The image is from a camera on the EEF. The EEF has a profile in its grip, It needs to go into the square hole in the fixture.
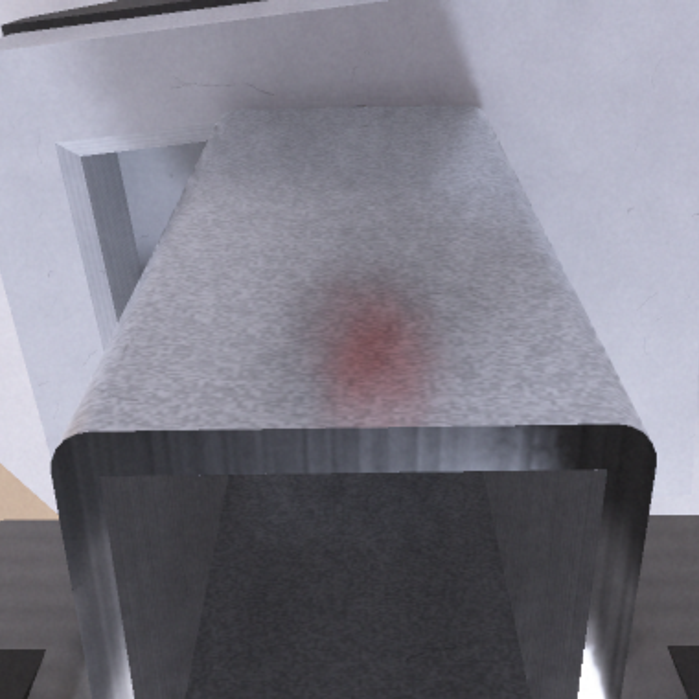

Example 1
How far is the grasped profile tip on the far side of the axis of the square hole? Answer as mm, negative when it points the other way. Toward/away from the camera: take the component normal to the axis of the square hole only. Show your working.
Leading end at (353, 249), square hole at (234, 284)
Gap along the axis ≈ 1.7 mm
Pushed straight in, it lands at (353, 245)
Its miss has a component of 74.2 px towards the camera
Scale that way ≈ 8.52 px/mm
Offset = 74.2 / 8.52 = 8.7 mm
Final answer: -8.7
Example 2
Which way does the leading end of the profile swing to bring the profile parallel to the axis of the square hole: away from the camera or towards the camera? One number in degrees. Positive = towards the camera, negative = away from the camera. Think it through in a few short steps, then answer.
If it were straight, the profile would be seen about 14° from end-on
It's seen about 16° from end-on
Its tail end leans 16 - 14 = 2° away from the camera, so its leading end points towards the camera
Final answer: -2
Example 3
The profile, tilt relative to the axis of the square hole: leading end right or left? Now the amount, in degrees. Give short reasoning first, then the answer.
Leading end at (353, 249)
50 mm back along its center line: (354, 425)
If it were straight, that would be at (333, 408)
The difference has a component of 24.8 px right
At about 12.45 px/mm, that's 24.8 / 12.45 = 2.0 mm
Its tail end leans asin(2.0 / 50) = 2° that way, so its leading end points left
Final answer: Left, 2°
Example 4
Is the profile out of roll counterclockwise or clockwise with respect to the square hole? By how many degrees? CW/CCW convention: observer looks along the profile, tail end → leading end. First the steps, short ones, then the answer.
Across its leading end, its midline runs from (224, 251) to (482, 246)
Matched to the square hole, that would run from (226, 263) to (482, 233)
So it's rolled about 6° clockwise
Final answer: Clockwise, 6°
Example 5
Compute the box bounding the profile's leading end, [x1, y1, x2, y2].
[213, 104, 489, 374]
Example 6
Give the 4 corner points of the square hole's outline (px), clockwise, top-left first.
(76, 159), (350, 126), (377, 396), (135, 420)
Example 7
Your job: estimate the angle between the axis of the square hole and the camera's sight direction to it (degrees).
17°
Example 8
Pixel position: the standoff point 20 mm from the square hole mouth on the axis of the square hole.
(212, 337)
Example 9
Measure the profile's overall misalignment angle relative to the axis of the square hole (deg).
3°
